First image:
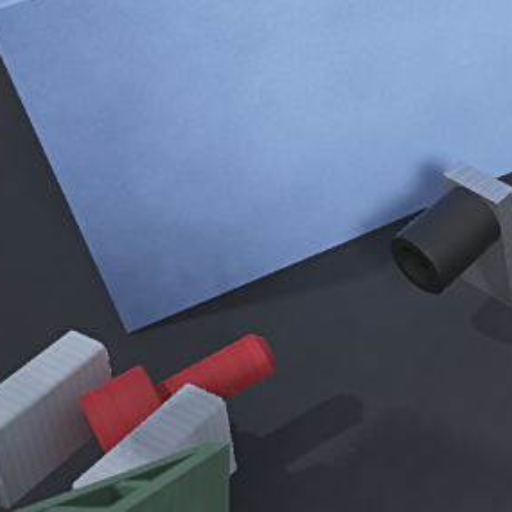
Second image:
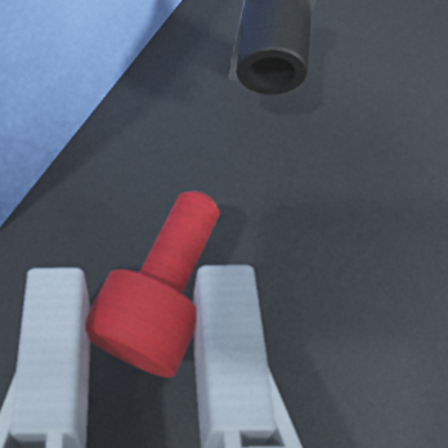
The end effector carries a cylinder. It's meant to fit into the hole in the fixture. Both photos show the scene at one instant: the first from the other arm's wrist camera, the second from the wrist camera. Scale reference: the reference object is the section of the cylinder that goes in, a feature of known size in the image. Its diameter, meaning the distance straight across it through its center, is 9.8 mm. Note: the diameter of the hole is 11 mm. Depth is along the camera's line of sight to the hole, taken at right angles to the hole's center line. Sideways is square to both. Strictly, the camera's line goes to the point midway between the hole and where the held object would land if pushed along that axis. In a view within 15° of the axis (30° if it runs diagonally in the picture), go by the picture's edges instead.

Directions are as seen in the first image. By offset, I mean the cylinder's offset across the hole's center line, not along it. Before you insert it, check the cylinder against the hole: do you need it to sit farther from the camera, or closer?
Closer
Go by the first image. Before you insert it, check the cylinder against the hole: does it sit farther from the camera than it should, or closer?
Farther
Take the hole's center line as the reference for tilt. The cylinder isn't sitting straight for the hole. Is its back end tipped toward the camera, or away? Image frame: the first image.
Away
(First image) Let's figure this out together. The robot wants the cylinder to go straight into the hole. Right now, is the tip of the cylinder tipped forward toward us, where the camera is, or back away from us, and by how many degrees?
Forward toward us, 11 degrees.
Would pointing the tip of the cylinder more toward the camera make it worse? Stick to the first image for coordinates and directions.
Yes
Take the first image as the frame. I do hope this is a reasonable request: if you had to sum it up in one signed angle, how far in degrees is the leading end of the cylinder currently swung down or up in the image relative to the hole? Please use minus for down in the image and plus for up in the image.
-12°
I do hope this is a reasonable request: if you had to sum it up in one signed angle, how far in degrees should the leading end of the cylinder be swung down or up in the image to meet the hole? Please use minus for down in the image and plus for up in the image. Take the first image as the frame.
+12°
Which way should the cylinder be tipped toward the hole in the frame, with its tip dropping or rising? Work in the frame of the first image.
rising
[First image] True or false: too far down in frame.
False
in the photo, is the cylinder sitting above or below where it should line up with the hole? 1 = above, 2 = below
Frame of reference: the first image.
1
